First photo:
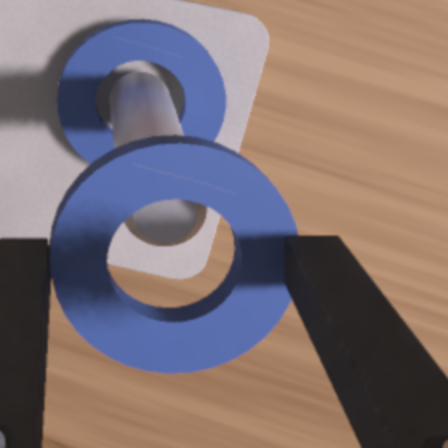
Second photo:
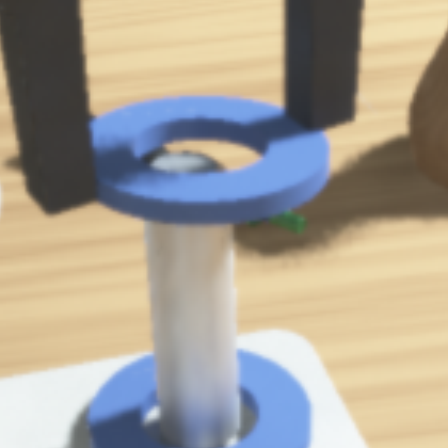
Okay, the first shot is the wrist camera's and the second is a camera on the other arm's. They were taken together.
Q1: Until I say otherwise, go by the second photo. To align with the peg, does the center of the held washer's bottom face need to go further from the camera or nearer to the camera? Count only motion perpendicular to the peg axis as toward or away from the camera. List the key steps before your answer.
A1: The second photo: leading end at [200, 168], peg at [183, 167]
The first photo: leading end at [169, 248], peg at [164, 214]
Let g be the gap along the axis, d the offset away from the second photo's camera, and s the offset to the right in the second photo
s ≈ 2.7 mm
In the second photo it looks -0.3 mm out along the axis: 0.86 g + 0.5 d = -0.3
In the first photo it looks 5.6 mm out along the axis: 0.51 g - 0.69 d + 0.52 s = 5.6
Solving: g = 2.2 mm, d = -4.4 mm
So: further
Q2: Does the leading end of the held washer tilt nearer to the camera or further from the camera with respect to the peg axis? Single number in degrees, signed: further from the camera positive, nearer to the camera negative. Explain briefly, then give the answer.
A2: If it were straight, the held washer would be seen about 60° from end-on
It's seen about 65° from end-on
Its tail end leans 65 - 60 = 5° further from the camera, so its leading end points nearer to the camera
So: -5
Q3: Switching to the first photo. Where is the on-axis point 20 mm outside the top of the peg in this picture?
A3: [180, 285]
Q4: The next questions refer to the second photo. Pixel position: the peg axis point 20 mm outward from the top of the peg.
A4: [177, 61]
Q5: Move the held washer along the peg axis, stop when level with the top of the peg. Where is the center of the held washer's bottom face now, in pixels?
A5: [200, 180]
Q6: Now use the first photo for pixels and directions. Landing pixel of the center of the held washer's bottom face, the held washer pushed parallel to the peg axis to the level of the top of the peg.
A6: [167, 241]
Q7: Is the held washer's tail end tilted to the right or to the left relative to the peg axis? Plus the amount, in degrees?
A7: right, 5 deg
